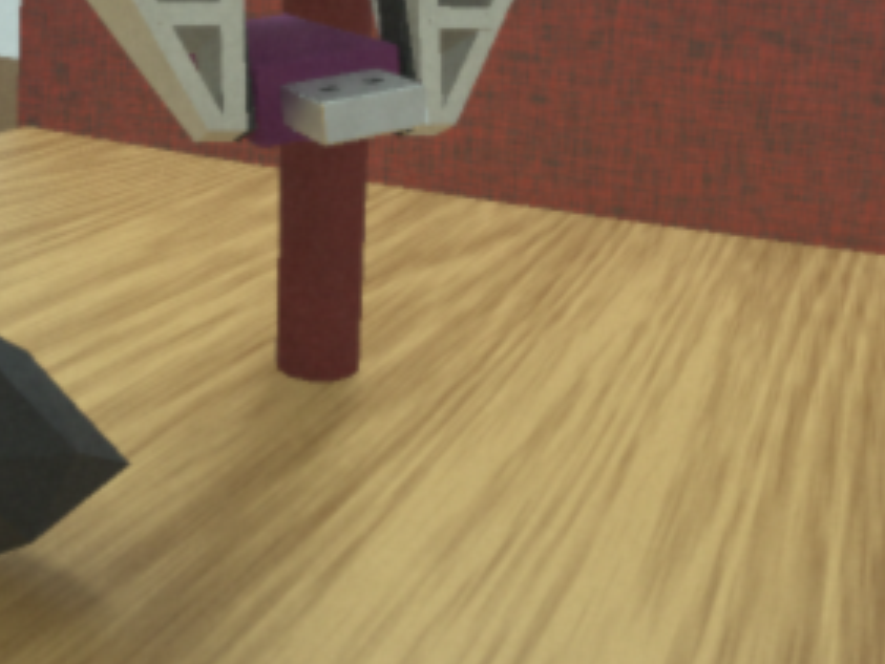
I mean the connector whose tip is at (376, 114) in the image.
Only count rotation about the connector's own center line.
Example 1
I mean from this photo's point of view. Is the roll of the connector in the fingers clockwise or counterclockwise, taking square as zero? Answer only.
Counterclockwise
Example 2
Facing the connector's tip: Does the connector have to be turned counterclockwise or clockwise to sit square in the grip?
Clockwise
